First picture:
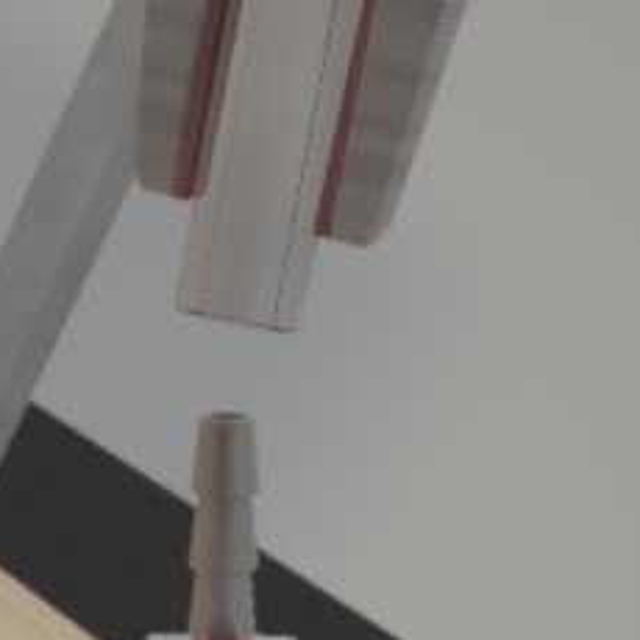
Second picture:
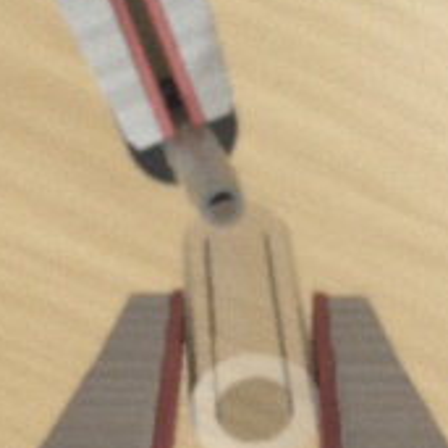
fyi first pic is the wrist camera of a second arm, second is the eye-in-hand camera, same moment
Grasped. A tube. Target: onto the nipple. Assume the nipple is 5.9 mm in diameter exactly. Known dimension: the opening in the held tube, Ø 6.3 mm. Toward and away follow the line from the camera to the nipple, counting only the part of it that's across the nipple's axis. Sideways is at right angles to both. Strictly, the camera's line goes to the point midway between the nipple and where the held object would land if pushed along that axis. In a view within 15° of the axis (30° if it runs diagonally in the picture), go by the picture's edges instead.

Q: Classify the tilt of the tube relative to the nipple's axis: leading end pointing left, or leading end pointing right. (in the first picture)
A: left

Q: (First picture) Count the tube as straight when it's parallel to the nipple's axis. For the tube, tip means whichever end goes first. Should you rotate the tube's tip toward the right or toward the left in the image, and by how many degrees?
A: Toward the right, 9°

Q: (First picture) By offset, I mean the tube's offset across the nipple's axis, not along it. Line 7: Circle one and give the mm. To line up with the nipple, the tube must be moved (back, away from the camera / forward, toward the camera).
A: Forward, toward the camera, 1.6 mm

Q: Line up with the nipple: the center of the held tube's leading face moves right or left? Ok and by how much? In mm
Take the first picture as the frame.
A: left, 0.6 mm

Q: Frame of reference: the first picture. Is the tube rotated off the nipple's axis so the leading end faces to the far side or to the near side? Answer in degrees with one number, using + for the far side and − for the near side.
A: -5

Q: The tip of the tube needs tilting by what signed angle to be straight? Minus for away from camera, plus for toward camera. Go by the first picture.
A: -5°
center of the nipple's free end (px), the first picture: (227, 416)
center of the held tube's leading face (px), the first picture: (236, 321)
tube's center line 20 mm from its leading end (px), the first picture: (282, 74)
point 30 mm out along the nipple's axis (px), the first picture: (235, 38)
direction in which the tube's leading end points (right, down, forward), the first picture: [-0.19, 0.95, 0.23]
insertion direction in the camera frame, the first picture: [-0.02, 0.95, 0.31]
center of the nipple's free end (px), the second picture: (222, 205)
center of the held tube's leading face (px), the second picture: (236, 248)
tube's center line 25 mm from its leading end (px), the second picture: (252, 389)
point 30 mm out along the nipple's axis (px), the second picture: (285, 320)
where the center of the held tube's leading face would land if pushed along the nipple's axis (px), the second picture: (222, 222)
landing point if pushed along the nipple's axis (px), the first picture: (234, 413)

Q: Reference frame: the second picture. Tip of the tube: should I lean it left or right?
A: Left.

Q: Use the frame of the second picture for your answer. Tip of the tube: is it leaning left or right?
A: Right.
